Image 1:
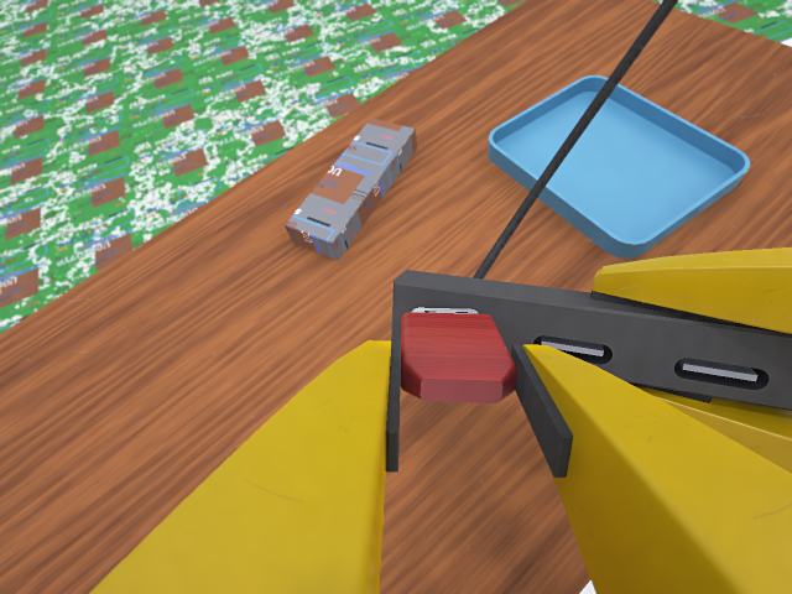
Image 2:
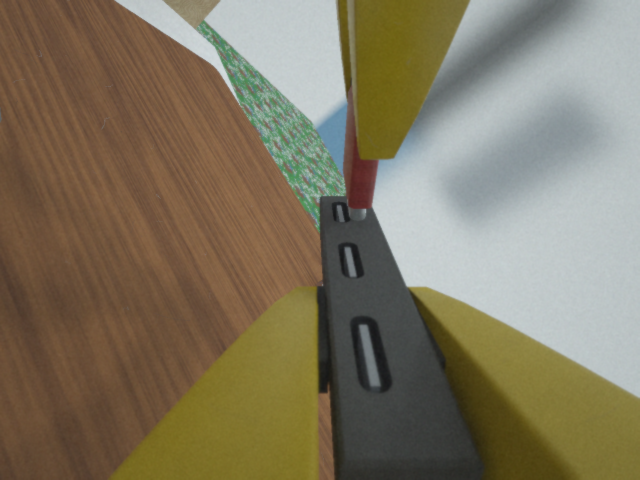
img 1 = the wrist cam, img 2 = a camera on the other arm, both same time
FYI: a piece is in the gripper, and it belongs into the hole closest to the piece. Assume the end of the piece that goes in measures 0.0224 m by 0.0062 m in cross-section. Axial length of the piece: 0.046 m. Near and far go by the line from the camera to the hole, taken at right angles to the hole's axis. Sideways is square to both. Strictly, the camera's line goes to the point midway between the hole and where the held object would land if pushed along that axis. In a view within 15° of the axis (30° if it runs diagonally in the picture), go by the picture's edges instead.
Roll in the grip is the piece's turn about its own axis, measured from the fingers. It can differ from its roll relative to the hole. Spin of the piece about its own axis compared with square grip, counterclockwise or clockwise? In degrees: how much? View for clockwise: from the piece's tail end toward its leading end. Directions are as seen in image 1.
0°

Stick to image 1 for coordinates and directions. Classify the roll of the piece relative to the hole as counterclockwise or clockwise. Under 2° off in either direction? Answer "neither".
neither

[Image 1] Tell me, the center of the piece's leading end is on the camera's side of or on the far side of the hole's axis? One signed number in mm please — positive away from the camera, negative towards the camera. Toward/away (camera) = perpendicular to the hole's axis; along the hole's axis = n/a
-5.0

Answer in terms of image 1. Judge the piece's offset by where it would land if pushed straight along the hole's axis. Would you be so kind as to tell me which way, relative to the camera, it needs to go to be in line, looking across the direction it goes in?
Away from the camera

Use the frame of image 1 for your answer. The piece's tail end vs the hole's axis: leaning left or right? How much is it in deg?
right, 16°

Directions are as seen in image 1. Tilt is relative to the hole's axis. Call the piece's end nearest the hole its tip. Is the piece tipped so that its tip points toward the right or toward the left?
Its tip points toward the left.
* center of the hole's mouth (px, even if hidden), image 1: [446, 329]
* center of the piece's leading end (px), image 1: [444, 317]
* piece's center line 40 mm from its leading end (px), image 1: [458, 378]
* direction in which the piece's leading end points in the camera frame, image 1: [0.03, -0.32, 0.95]
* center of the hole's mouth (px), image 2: [340, 211]
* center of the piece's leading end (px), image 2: [354, 203]
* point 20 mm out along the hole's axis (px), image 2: [342, 162]
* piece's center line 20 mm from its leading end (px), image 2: [359, 159]
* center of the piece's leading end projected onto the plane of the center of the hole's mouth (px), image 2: [354, 211]
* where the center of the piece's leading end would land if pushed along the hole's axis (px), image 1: [446, 313]

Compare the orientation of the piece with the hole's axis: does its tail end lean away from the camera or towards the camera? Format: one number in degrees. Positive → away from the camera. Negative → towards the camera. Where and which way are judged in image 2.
-17

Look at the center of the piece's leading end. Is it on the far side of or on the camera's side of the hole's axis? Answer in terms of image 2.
far side

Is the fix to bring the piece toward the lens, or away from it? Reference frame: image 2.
Toward the lens, 0.9 mm.
